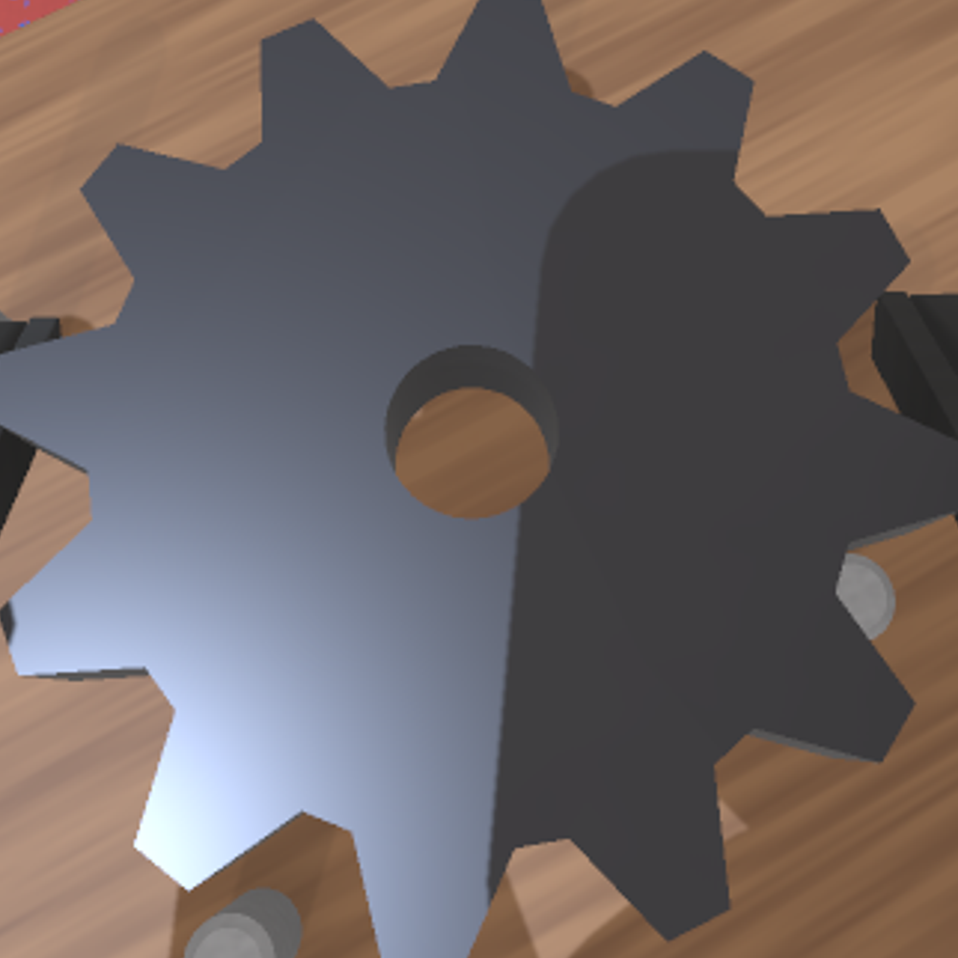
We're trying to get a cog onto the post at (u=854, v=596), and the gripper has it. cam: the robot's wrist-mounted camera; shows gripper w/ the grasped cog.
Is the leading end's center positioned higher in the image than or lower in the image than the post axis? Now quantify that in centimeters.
0.47 cm higher
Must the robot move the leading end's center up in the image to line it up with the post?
no
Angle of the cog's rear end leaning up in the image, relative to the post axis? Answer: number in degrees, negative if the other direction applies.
0
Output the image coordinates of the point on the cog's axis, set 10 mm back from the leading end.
(471, 430)
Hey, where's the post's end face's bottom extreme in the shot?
(857, 630)
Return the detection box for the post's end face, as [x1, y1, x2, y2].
[822, 563, 886, 630]
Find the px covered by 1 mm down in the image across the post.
14.5
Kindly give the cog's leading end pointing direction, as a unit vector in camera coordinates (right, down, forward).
[0.01, 0.35, 0.94]
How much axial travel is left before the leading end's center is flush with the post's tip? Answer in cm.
Hard to tell from nearly end-on: probably 2.30 to 3.60 cm. A side view would settle it.
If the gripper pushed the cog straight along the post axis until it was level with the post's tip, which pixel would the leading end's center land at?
(474, 530)
